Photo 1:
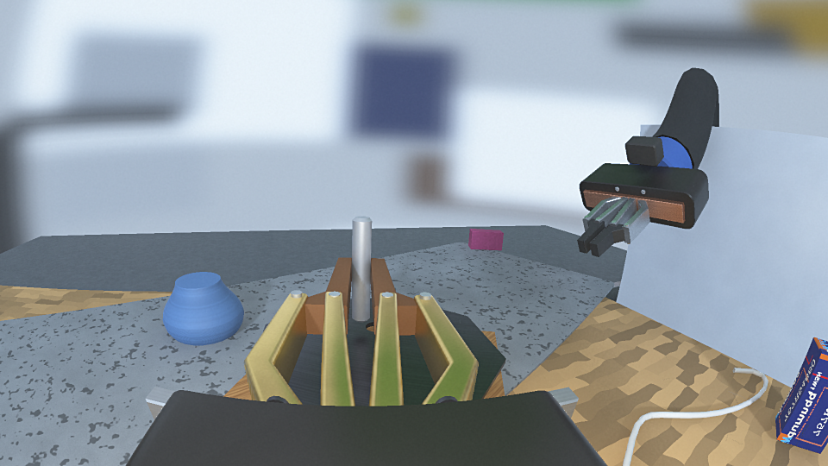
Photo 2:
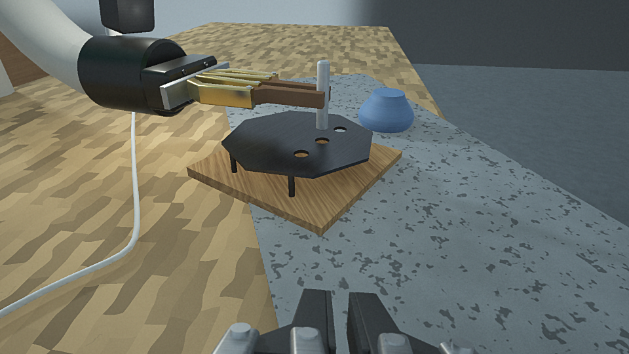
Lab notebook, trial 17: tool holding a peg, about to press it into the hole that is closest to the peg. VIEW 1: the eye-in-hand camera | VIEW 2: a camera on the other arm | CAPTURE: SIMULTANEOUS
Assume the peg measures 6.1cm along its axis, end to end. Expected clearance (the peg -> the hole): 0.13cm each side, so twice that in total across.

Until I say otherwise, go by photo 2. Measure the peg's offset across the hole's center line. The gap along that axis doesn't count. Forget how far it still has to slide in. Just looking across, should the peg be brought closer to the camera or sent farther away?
closer
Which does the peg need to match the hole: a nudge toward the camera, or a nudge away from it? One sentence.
It needs a nudge toward the camera.
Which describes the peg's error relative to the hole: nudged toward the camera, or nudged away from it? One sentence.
It's nudged away from the camera.
